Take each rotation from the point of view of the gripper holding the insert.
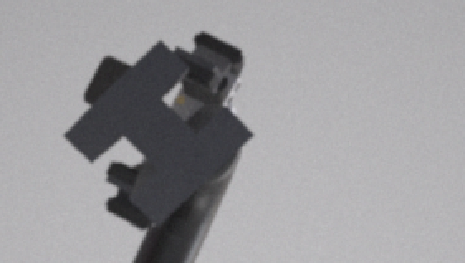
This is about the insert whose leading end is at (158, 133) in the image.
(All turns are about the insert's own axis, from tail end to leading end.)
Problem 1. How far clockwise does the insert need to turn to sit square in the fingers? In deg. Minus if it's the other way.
18
